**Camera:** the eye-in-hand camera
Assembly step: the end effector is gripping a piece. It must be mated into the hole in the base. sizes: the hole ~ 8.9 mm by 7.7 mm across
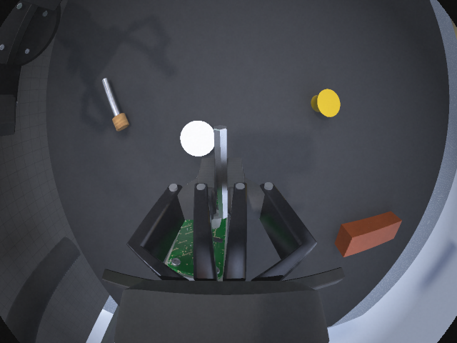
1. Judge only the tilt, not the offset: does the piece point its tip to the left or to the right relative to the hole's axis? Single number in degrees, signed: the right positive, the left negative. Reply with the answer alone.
+10.9
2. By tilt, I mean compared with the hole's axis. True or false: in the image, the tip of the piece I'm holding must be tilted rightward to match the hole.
False
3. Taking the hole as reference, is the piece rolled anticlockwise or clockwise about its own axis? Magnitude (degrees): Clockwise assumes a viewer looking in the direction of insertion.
Can't tell exactly from this view: probably between 26.0° clockwise and 18.0° anticlockwise. I'd look again from closer, or from another side.
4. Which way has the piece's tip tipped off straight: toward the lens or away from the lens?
Away from the lens, by 18.8°.
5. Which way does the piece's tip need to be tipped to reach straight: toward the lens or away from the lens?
Toward the lens, by 18.8°.
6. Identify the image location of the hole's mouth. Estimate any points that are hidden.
[213, 213]
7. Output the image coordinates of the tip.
[223, 215]
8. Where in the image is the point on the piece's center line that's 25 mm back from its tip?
[222, 194]
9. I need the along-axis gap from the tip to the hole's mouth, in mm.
1.4
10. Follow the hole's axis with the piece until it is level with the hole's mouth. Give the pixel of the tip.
[222, 216]
